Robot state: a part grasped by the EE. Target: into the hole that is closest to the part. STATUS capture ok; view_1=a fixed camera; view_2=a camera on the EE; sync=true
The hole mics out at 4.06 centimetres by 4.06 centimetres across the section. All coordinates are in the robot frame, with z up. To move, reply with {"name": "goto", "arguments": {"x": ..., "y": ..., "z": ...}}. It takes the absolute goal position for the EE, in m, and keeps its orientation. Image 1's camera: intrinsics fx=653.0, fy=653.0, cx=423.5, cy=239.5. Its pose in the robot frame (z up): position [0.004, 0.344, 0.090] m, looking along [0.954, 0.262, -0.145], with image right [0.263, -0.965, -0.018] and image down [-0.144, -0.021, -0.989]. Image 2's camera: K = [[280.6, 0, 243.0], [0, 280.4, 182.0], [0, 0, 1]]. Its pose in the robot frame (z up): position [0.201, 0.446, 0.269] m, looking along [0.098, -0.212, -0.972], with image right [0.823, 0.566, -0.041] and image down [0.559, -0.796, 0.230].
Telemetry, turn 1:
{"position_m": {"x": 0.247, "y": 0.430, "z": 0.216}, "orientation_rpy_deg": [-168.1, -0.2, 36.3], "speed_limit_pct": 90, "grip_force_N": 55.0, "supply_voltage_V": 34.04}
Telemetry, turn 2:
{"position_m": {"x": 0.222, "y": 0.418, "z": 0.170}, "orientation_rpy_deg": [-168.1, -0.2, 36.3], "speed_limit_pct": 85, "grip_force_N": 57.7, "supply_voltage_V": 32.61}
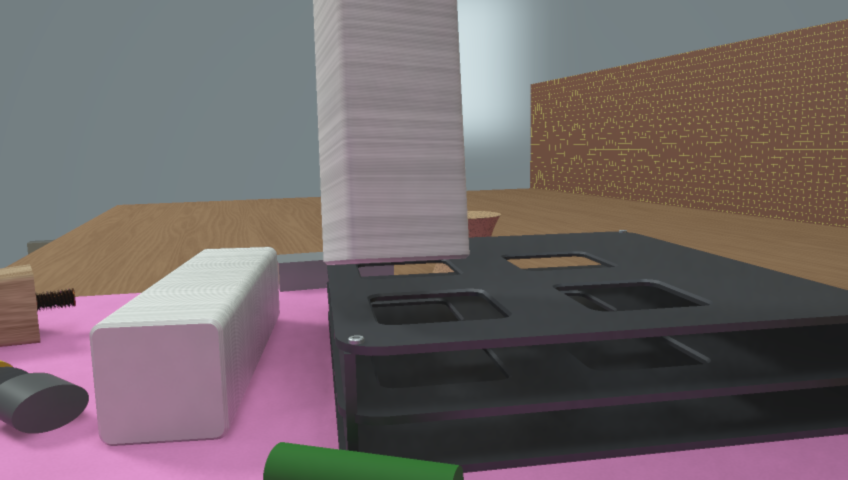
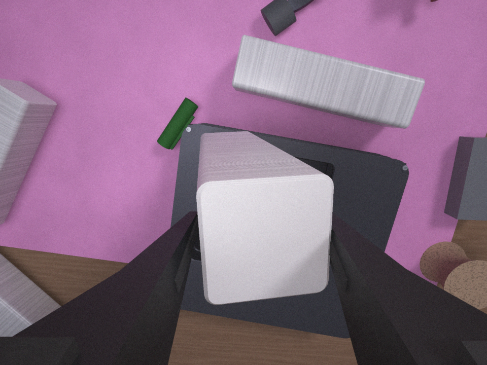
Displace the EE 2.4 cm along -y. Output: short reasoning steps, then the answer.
Now at {"x": 0.222, "y": 0.418, "z": 0.170}
Move by {"x": 0.000, "y": -0.024, "z": 0.000}
x: 0.222 + 0.000 = 0.222
y: 0.418 - 0.024 = 0.394
z: 0.170 + 0.000 = 0.170
So: {"name": "goto", "arguments": {"x": 0.222, "y": 0.394, "z": 0.170}}
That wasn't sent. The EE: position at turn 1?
{"x": 0.247, "y": 0.430, "z": 0.216}
